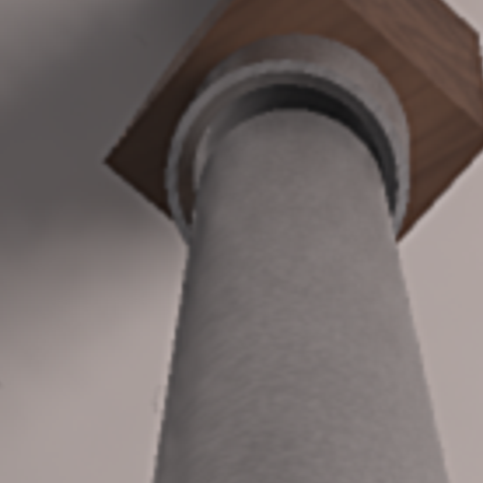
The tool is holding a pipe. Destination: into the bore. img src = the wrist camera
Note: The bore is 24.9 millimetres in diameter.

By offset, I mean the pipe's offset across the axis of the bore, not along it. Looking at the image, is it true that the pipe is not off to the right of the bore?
No
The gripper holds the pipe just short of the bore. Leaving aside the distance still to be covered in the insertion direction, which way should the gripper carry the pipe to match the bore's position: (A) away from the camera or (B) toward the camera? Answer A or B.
B
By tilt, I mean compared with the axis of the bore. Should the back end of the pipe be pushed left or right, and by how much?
Left, 4°
